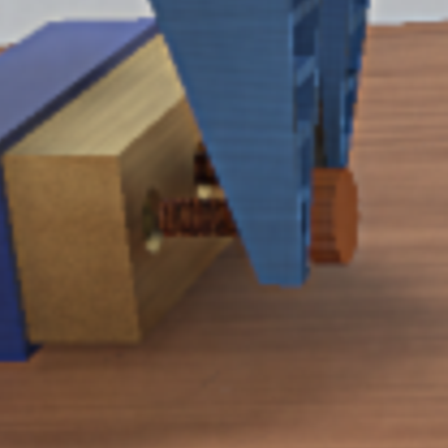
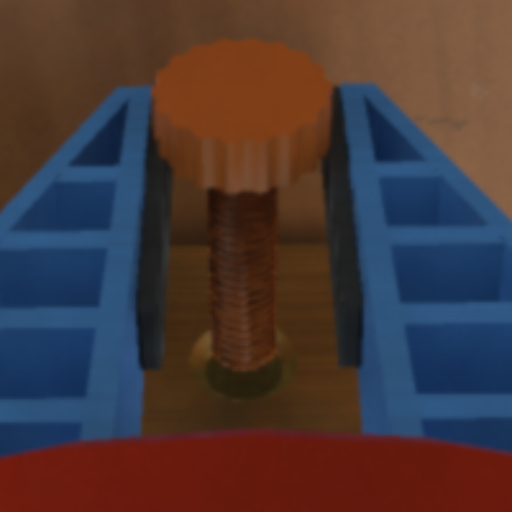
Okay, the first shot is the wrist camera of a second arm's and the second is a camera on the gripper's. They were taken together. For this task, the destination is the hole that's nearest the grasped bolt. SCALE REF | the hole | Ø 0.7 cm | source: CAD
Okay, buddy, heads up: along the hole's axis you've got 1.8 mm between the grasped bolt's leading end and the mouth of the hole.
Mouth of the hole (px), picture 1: (153,219)
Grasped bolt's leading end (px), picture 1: (164,217)
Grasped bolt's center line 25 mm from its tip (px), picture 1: (323,216)
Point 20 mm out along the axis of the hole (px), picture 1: (280,219)
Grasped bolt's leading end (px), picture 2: (243,347)
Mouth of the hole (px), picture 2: (243,359)
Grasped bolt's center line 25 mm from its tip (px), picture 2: (242,123)
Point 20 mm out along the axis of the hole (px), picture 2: (240,185)
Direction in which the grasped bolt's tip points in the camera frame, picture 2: [0.01, 0.86, 0.51]
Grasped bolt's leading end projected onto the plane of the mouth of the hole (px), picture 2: (243,362)
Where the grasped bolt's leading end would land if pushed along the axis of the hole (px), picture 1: (152,217)
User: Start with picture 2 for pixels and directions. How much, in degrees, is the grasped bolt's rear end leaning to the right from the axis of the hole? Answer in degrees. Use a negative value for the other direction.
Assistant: 0
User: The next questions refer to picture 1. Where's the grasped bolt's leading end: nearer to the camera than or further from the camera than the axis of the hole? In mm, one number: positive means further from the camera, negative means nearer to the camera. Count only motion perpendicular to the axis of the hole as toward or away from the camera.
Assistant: -0.1
